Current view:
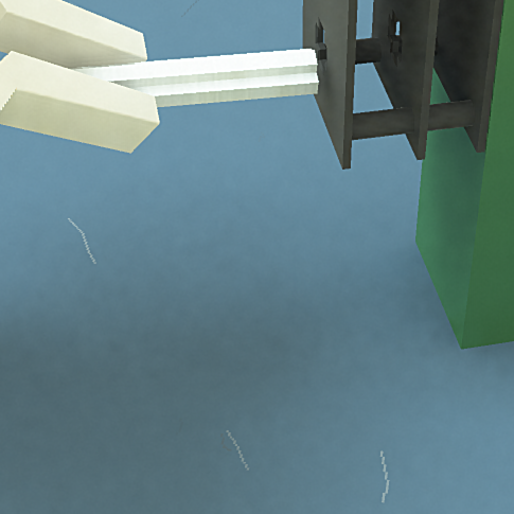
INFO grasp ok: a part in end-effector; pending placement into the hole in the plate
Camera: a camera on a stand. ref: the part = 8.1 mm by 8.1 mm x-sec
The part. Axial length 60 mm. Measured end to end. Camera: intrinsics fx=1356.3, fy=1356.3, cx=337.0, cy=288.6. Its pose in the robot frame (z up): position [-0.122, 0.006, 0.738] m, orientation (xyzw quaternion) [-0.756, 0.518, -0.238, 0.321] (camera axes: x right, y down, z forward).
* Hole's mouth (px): x=321, y=46
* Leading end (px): x=314, y=71
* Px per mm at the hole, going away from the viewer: 1.0
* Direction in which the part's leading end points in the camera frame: [0.98, -0.11, 0.15]
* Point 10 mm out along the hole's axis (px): x=269, y=51
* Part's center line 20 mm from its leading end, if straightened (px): x=209, y=82
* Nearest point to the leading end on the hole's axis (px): x=308, y=47
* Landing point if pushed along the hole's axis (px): x=327, y=69
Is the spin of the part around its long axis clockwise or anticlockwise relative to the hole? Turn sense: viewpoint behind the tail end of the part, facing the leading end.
Clockwise
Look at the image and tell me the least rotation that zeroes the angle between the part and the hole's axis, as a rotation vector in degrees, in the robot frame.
[0, 0, 3]
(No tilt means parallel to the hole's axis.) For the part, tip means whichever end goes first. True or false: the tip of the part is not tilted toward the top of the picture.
True
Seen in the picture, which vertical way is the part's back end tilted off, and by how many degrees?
Up, 2°
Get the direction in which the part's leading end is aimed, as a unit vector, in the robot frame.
[0.52, -0.86, 0.00]
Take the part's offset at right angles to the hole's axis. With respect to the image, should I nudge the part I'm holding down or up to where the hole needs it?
up
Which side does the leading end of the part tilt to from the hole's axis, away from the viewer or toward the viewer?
Toward
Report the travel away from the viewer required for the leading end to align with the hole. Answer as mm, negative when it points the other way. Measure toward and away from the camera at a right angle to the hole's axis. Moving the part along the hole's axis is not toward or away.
3
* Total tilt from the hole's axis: 3°
